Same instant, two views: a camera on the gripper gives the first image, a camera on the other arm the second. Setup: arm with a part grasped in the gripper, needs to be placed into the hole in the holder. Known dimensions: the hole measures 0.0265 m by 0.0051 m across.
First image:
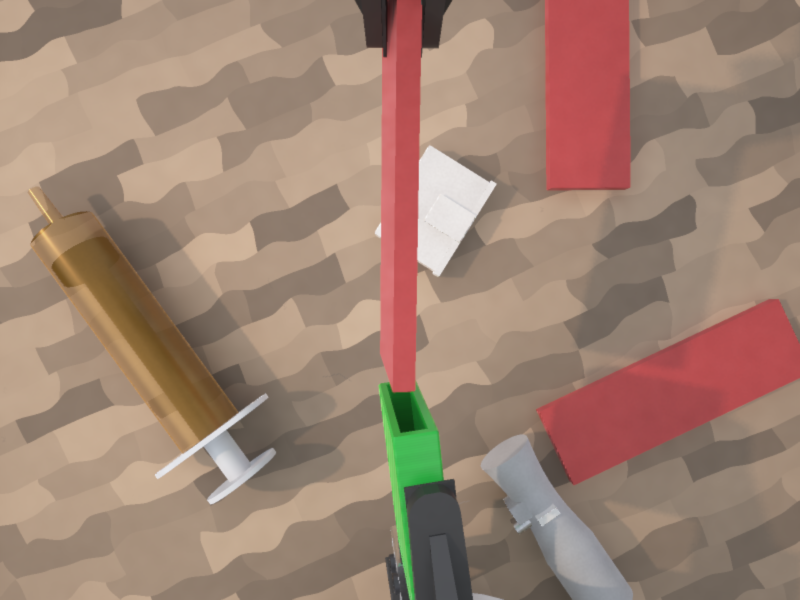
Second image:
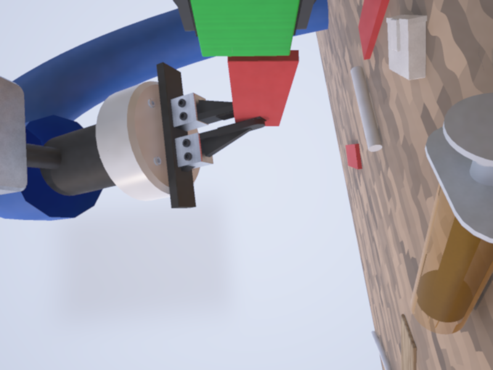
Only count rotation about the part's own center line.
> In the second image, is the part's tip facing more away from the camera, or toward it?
Toward

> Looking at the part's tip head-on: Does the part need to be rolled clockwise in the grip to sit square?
No
